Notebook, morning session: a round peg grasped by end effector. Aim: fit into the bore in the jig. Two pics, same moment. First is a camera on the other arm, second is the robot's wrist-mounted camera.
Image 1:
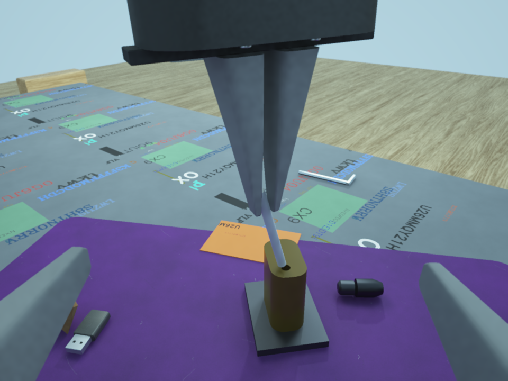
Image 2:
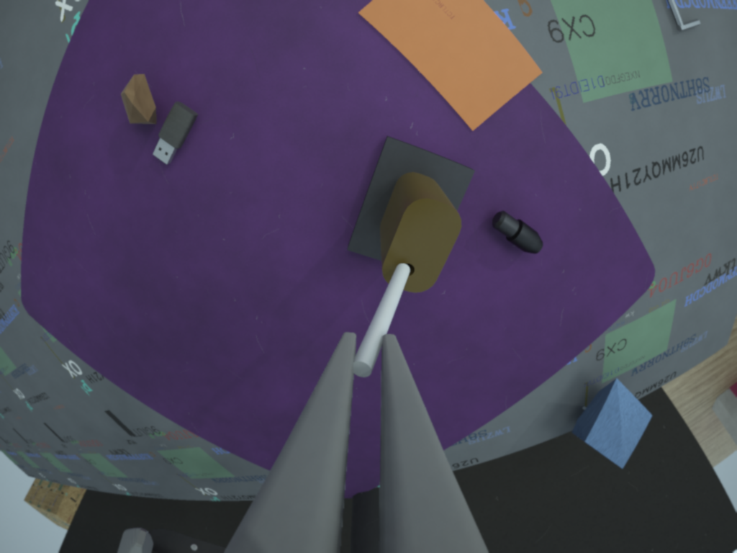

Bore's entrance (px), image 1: [285, 267]
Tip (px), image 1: [281, 264]
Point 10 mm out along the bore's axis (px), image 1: [286, 255]
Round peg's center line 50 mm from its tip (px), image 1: [264, 205]
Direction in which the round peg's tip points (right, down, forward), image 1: [0.25, 0.80, 0.55]
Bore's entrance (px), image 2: [407, 269]
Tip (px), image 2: [403, 269]
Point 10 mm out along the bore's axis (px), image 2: [409, 281]
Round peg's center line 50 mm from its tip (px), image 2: [371, 345]
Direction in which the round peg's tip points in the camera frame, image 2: [0.27, -0.46, 0.85]
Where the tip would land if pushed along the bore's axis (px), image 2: [402, 266]
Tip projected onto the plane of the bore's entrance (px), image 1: [281, 267]

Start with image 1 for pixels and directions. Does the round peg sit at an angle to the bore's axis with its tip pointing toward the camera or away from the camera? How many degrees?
Away, 8°

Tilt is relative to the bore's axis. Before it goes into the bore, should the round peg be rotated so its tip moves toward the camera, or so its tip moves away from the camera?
It should be rotated so its tip moves toward the camera.

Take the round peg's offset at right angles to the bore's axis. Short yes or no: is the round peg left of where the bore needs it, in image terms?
Yes

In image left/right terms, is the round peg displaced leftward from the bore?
Yes
